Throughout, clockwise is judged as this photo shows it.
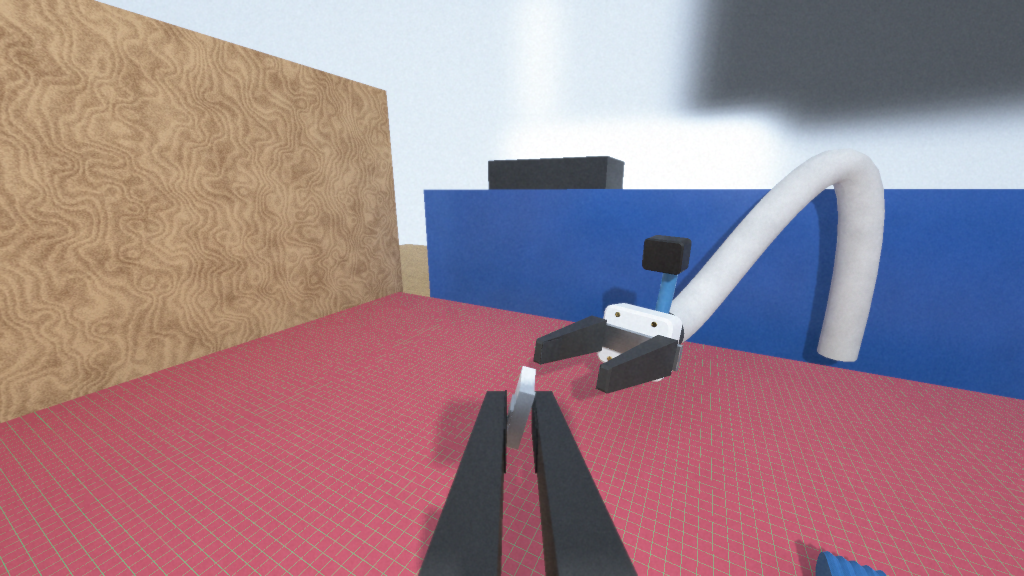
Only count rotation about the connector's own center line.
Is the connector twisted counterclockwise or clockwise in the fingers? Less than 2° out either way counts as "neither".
clockwise
